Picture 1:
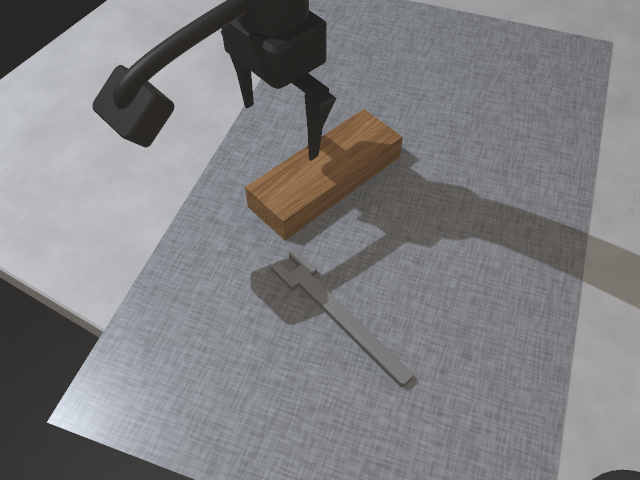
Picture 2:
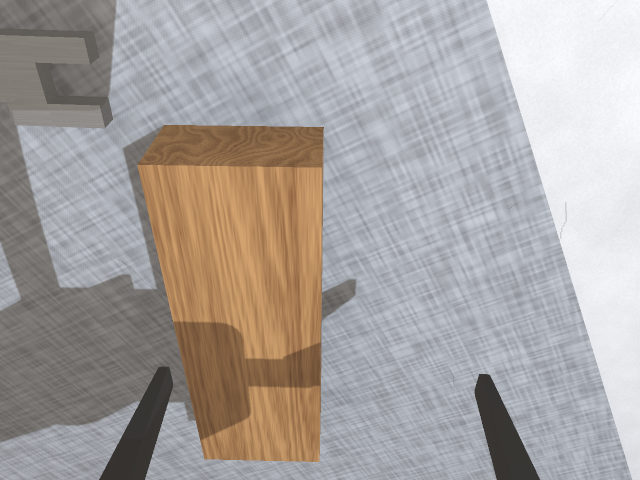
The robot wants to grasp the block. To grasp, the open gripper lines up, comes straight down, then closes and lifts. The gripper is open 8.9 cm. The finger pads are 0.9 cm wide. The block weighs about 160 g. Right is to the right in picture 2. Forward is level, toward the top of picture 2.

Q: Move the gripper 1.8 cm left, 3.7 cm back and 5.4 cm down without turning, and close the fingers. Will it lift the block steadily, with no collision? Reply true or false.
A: true
